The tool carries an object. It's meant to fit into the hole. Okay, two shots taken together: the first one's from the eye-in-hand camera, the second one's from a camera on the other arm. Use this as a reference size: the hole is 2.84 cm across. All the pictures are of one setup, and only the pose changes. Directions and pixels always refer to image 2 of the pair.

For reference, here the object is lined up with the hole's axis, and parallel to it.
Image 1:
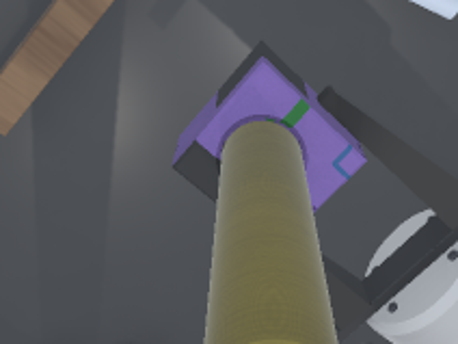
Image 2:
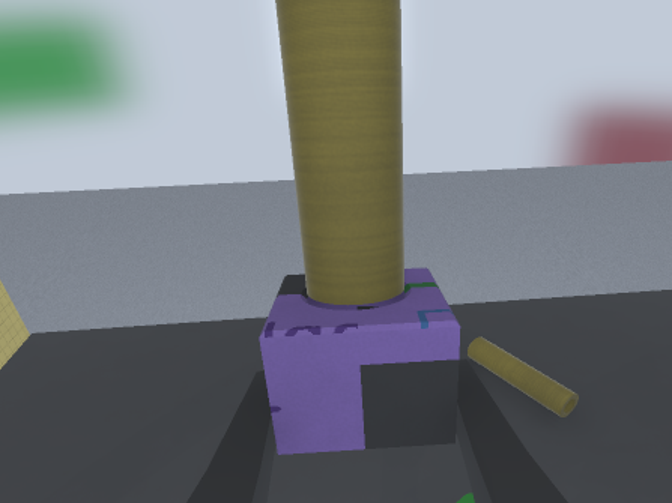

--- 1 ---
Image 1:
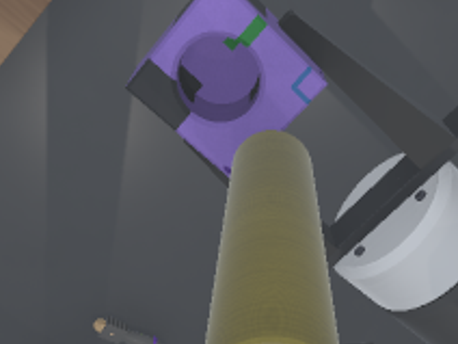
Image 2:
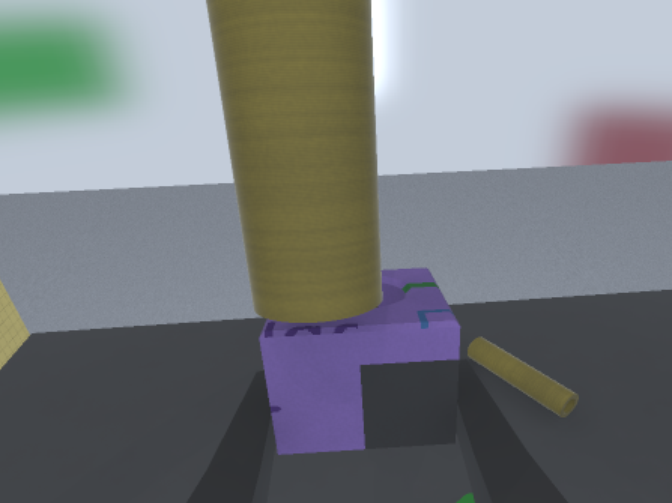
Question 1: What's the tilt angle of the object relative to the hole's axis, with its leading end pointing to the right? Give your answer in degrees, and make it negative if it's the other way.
0
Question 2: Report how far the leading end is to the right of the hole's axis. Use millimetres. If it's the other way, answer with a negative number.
-9
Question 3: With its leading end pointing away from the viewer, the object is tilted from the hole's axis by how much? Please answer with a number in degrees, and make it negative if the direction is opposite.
-2
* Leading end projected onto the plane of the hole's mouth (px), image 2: [322, 336]

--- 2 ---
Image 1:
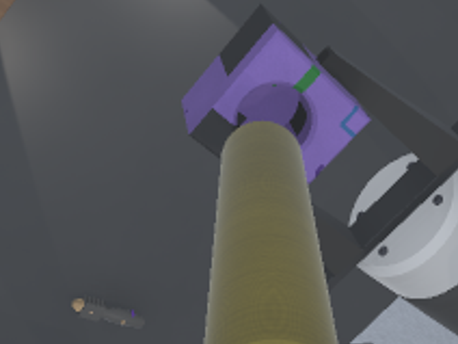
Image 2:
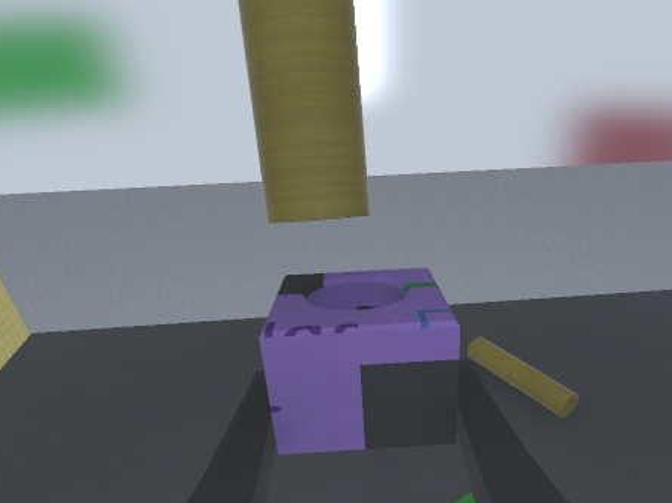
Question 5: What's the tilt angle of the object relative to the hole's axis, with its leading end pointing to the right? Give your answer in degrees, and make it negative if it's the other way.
+1
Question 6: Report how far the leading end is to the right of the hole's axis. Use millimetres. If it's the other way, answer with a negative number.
-9
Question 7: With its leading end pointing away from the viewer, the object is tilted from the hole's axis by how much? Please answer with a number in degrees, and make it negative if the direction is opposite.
-10
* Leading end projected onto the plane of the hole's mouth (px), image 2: [325, 289]

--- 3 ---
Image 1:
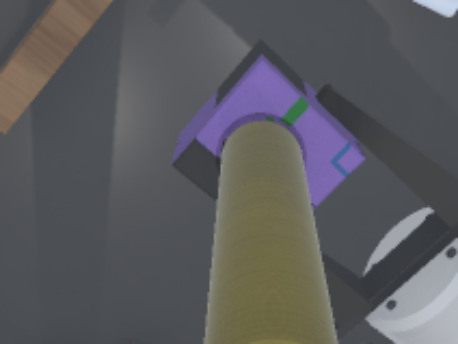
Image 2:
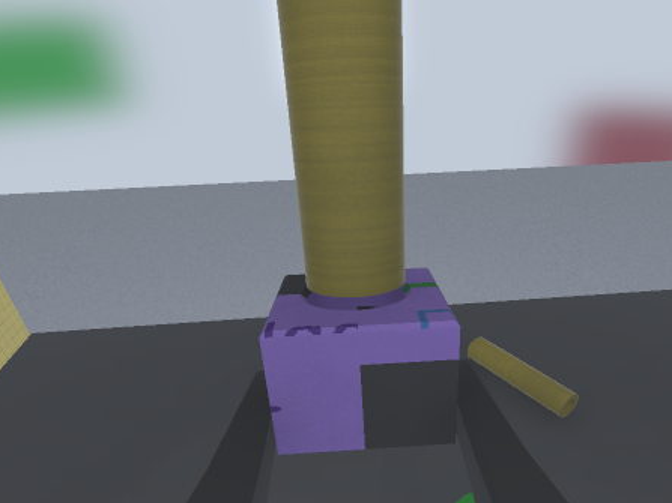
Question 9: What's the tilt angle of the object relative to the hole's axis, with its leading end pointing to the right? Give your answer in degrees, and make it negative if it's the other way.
0
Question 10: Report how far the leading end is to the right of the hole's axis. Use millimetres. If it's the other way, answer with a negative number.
0
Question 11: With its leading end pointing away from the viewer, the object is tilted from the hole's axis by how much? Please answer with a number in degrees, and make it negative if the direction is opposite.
0
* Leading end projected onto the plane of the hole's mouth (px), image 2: [356, 291]

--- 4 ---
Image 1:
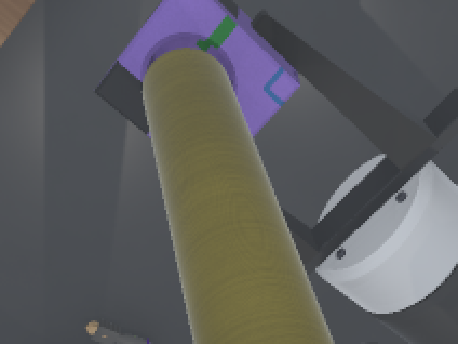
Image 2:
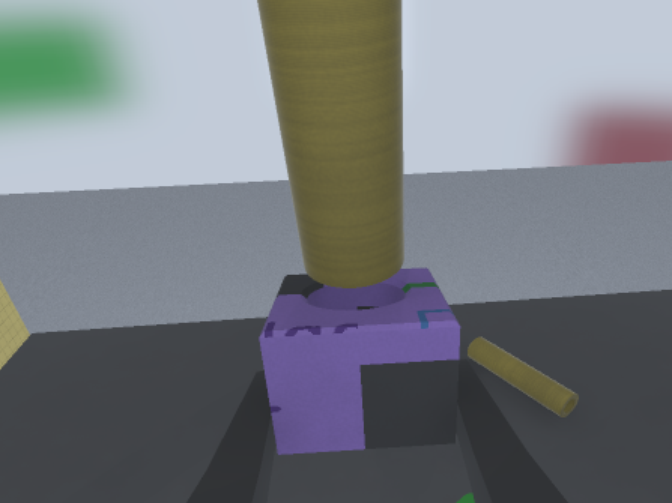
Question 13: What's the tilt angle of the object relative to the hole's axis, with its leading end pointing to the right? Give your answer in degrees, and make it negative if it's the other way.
+2
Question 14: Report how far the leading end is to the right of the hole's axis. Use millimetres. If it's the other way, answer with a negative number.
0
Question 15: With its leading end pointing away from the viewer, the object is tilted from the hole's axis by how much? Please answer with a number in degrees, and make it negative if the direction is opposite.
+17
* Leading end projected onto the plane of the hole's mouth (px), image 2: [355, 290]

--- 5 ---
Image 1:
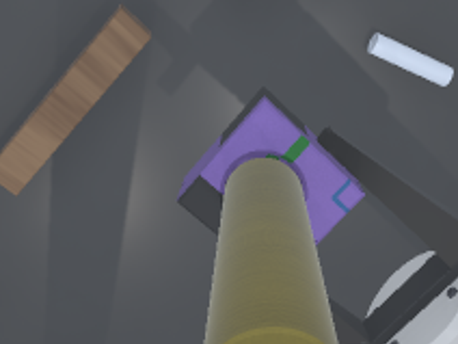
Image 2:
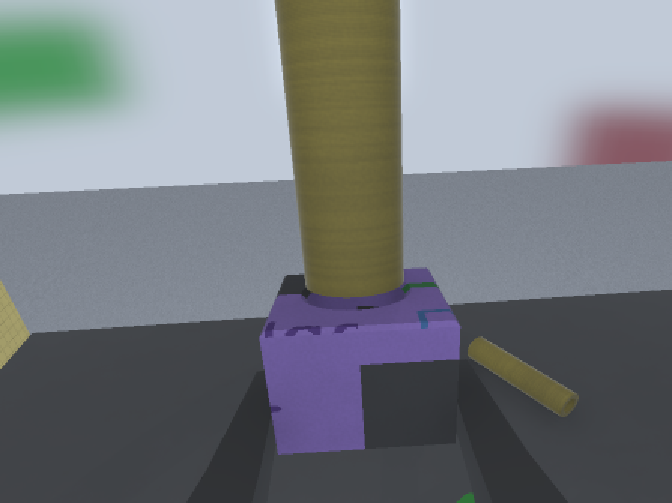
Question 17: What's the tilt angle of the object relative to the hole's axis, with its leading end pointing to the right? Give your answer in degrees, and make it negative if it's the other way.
0
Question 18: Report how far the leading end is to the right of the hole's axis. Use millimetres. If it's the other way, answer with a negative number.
0
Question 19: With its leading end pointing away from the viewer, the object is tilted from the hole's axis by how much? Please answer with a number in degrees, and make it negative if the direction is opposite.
0
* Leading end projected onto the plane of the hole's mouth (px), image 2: [355, 290]
